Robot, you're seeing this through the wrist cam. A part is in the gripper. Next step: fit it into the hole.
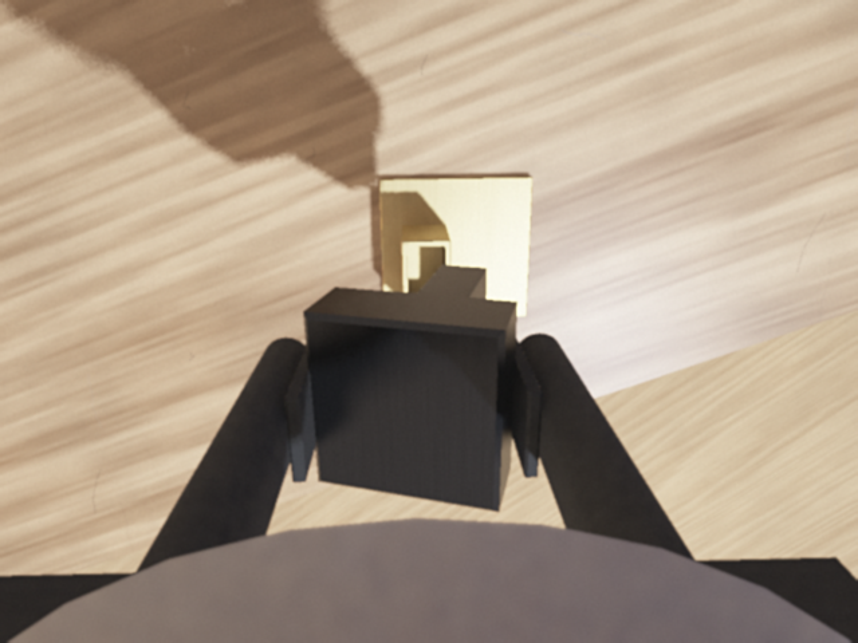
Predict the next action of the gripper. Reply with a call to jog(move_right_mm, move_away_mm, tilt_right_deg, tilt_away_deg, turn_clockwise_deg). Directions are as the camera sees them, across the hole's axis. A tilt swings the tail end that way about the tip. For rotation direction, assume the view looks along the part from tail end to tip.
jog(-8.6, 4.2, 17, 1, 0)
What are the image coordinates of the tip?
(463, 314)
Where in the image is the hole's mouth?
(426, 285)
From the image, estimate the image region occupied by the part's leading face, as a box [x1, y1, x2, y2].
[441, 264, 487, 362]
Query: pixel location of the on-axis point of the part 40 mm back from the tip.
(417, 390)
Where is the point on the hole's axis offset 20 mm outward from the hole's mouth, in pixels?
(428, 306)
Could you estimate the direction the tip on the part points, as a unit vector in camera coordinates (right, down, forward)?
[0.28, -0.35, 0.90]
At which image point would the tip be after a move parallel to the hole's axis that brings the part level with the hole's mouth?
(451, 268)
